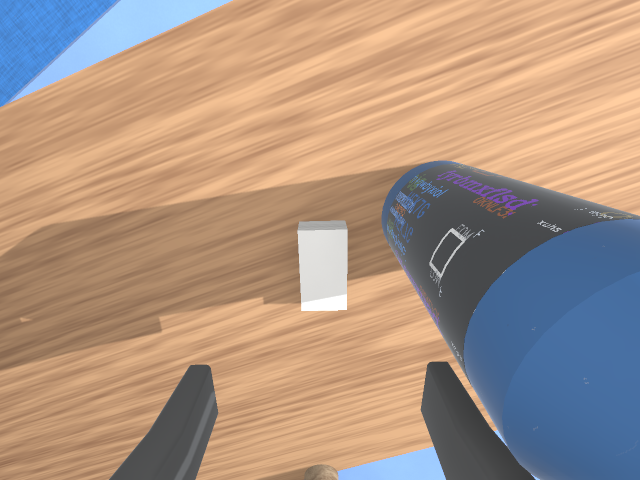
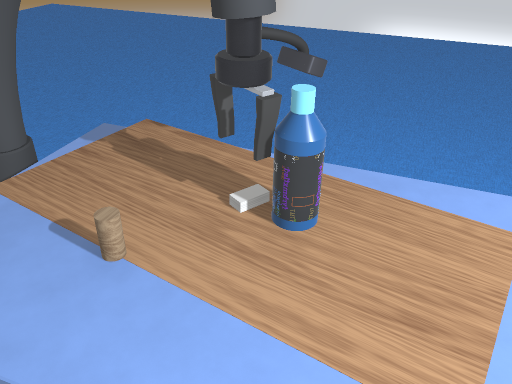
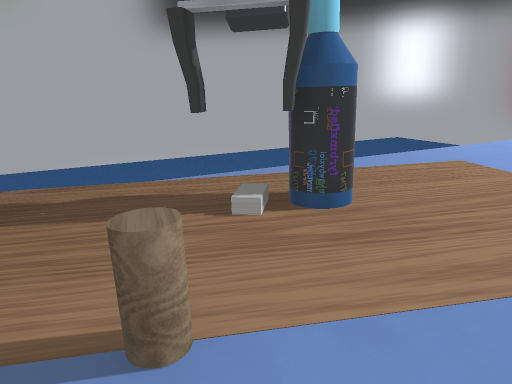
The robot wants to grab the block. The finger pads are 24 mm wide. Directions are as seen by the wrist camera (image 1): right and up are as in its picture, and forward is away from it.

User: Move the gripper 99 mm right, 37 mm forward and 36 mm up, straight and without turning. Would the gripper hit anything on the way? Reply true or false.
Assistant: true
